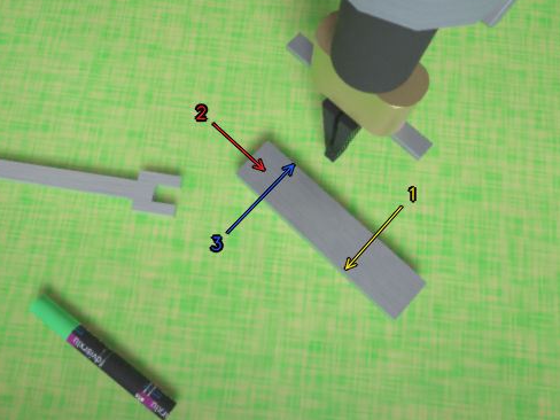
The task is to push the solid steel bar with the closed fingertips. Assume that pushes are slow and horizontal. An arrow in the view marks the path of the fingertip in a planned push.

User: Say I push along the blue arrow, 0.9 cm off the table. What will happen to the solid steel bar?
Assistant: It slides, and turns clockwise by about 25° (seen from above).
